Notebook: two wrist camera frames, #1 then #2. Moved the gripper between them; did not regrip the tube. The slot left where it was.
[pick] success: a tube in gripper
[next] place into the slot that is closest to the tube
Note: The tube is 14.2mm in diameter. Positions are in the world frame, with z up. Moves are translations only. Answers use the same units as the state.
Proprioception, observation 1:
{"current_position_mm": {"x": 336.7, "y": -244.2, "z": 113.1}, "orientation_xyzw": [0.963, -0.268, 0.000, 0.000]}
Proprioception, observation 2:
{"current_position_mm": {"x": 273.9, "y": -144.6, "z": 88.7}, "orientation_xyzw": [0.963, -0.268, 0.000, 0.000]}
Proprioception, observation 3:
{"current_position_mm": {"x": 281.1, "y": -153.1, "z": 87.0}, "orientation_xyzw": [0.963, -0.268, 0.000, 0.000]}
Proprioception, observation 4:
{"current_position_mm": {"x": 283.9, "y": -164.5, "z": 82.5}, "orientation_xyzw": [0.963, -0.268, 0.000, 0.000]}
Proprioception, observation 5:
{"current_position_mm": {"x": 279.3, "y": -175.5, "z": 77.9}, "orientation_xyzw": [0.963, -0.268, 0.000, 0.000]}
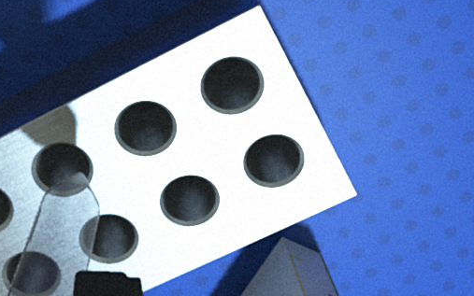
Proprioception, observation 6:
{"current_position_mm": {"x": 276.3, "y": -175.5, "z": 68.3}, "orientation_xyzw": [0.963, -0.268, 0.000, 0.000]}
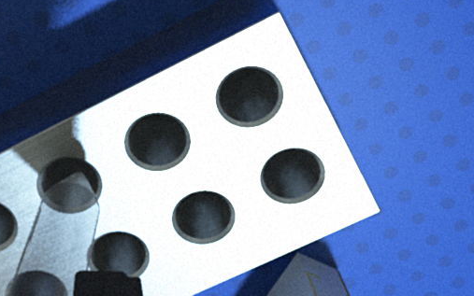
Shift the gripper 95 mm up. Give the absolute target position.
{"x": 276.3, "y": -175.5, "z": 163.3}

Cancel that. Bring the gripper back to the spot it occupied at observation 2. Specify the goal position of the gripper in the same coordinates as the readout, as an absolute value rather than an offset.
{"x": 273.9, "y": -144.6, "z": 88.7}
